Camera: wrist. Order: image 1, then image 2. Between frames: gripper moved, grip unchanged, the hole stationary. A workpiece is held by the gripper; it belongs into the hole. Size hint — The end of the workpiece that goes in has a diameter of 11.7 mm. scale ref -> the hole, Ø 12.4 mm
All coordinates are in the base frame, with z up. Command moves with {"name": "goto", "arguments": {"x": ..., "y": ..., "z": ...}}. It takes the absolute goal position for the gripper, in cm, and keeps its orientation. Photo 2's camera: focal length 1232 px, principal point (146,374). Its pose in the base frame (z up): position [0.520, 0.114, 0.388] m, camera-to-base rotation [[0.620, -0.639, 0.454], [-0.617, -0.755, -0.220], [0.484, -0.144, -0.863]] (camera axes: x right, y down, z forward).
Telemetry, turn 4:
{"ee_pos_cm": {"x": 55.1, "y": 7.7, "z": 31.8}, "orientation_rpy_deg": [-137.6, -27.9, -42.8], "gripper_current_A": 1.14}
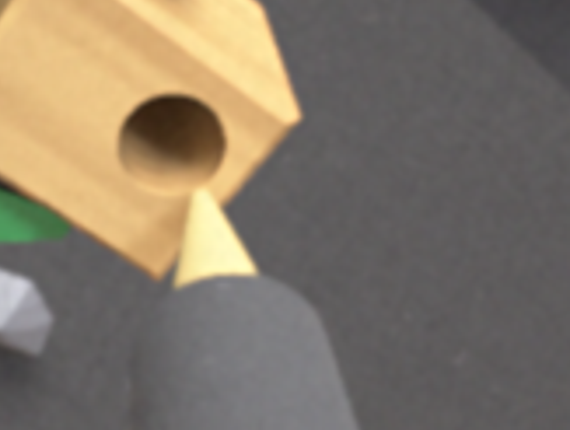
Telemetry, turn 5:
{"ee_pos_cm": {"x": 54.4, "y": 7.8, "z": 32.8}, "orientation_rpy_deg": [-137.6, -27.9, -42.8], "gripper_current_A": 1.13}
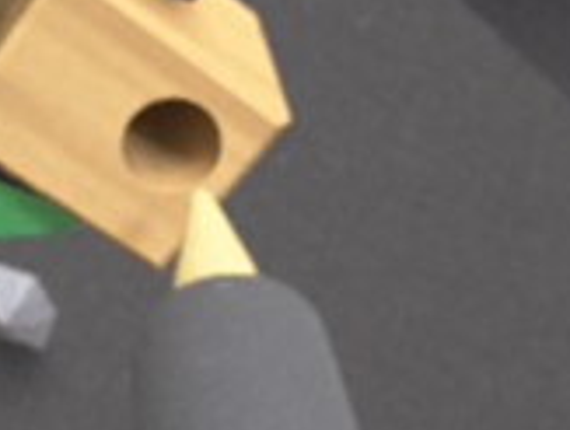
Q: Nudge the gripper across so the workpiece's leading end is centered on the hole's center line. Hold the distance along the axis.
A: {"name": "goto", "arguments": {"x": 54.3, "y": 8.1, "z": 32.8}}

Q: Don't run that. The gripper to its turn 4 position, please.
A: {"name": "goto", "arguments": {"x": 55.1, "y": 7.7, "z": 31.8}}
